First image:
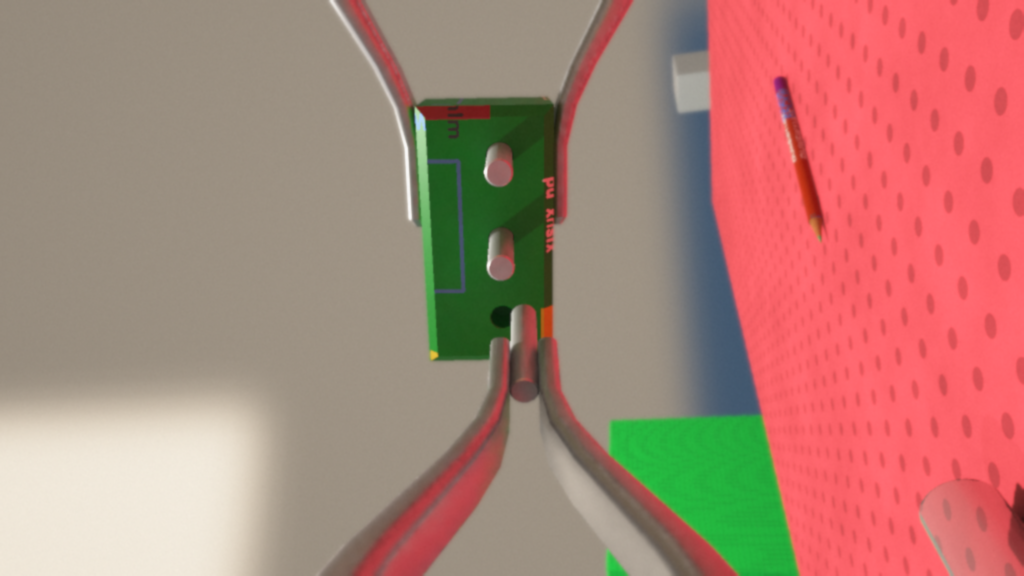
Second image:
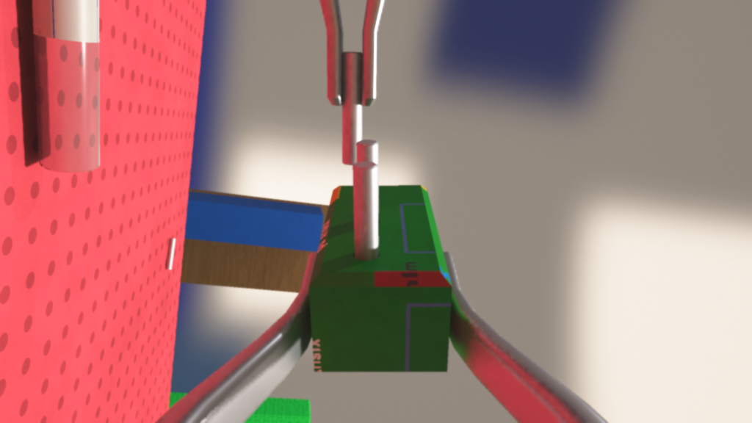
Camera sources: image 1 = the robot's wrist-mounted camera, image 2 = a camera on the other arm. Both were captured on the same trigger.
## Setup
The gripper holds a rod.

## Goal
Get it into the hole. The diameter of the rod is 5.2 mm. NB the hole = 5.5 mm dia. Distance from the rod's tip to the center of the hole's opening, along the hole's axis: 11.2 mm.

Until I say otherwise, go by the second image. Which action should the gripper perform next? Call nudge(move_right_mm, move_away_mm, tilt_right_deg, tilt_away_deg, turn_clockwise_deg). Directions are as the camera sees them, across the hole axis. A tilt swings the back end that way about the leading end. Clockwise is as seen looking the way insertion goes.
nudge(4.7, 4.8, -2, -6, 0)
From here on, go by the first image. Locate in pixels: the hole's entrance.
[502, 317]
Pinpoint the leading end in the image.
[523, 314]
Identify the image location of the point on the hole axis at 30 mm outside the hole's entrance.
[502, 376]
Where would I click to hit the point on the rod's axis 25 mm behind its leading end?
[524, 380]
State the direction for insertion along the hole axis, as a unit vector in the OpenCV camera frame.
[-0.01, -0.33, 0.94]
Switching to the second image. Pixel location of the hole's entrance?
[369, 196]
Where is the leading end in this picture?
[351, 163]
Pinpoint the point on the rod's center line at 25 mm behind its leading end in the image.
[352, 66]
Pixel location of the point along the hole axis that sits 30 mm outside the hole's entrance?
[368, 89]
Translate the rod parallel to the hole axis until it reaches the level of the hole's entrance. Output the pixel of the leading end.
[352, 202]
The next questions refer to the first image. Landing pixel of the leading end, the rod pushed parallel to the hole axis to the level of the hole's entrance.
[522, 296]
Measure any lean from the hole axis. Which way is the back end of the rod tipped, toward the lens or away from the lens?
Away from the lens
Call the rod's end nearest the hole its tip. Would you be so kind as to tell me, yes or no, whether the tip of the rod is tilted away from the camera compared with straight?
No
